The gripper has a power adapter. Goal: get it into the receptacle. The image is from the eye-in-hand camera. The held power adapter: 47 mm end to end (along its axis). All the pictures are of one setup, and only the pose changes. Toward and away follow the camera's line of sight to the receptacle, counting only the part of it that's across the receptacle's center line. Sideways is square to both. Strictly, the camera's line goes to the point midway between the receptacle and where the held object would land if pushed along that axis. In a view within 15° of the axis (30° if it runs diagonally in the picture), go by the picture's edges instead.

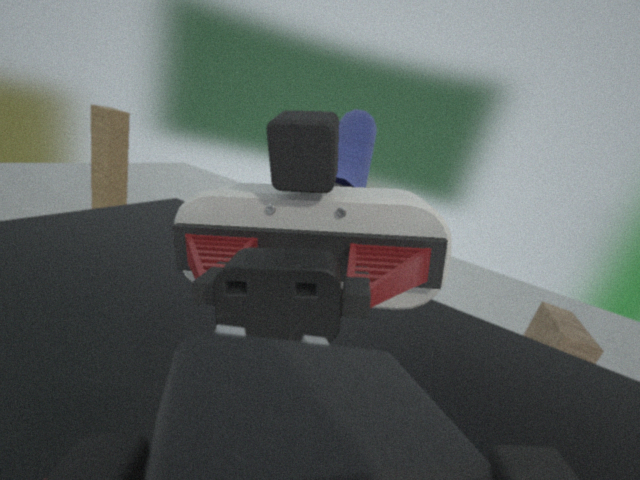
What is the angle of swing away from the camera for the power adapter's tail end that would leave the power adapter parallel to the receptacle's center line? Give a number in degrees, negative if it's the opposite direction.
8

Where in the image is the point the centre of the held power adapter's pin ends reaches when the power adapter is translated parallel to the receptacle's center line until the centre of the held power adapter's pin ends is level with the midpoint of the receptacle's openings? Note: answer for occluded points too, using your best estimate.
[284, 298]

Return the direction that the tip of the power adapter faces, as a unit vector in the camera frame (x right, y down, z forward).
[-0.35, -0.25, 0.90]

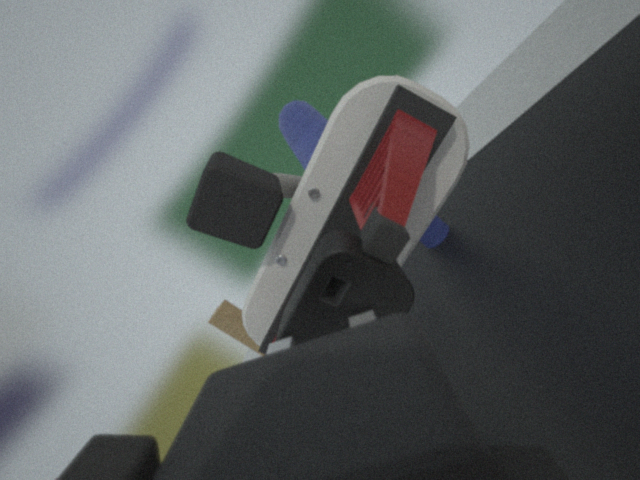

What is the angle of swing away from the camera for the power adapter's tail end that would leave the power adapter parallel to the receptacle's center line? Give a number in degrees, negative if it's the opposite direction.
0

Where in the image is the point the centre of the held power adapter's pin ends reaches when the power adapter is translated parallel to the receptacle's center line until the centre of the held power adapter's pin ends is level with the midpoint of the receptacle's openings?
[322, 328]

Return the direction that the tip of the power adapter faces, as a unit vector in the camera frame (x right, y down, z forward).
[0.01, -0.27, 0.96]
